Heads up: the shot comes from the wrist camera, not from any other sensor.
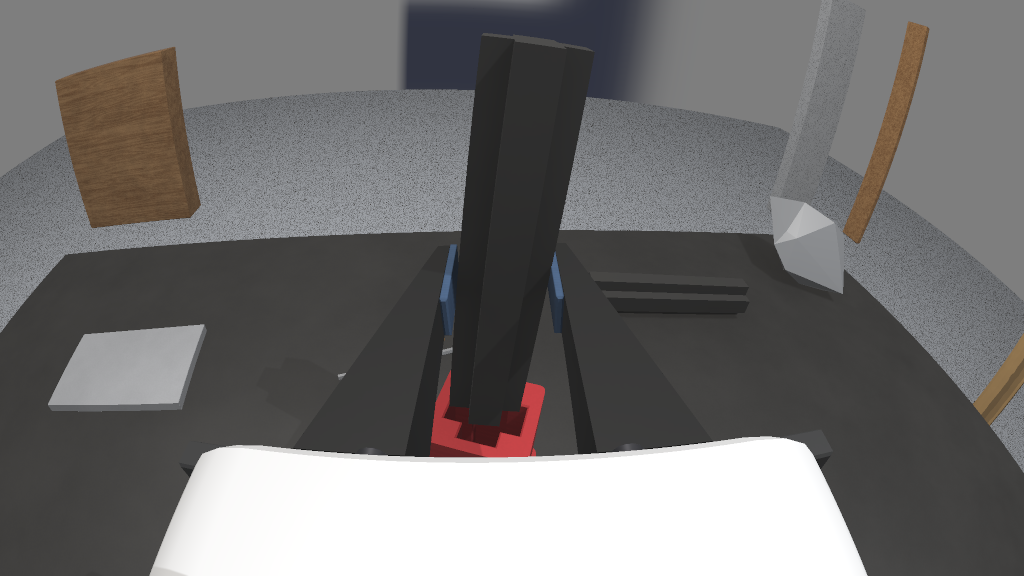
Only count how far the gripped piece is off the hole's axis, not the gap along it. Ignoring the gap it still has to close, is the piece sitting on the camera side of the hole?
No
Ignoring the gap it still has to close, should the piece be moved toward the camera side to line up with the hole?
Yes
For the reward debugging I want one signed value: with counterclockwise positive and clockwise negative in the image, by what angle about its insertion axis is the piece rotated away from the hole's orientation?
14°
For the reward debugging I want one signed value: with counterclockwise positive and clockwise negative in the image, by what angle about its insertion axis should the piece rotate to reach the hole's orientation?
-14°
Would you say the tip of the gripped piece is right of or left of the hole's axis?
left
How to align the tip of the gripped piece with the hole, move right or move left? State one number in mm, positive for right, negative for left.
0.9
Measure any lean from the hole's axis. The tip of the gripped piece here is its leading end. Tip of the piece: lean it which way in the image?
Right
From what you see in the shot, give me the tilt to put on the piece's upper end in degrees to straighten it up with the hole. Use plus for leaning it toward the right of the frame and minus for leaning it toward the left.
-3°
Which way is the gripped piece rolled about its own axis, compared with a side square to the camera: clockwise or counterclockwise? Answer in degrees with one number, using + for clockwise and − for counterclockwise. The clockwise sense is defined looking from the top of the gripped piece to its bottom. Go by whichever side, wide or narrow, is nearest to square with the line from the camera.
-4
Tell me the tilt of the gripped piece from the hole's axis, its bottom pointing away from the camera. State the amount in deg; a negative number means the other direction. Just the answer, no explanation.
0
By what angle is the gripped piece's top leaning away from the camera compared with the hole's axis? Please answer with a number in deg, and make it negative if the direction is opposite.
0
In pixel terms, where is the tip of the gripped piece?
[484, 397]
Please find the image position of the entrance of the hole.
[486, 412]
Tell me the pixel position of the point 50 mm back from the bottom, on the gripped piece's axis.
[502, 276]
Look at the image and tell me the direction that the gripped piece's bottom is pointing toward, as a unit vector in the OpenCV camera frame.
[-0.13, 0.81, 0.57]
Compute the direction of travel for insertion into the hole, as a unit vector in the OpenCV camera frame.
[-0.09, 0.81, 0.58]
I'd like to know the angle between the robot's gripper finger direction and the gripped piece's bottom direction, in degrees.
89°
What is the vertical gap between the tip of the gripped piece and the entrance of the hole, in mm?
5.9 mm
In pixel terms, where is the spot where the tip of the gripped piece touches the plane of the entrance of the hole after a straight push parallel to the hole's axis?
[484, 408]
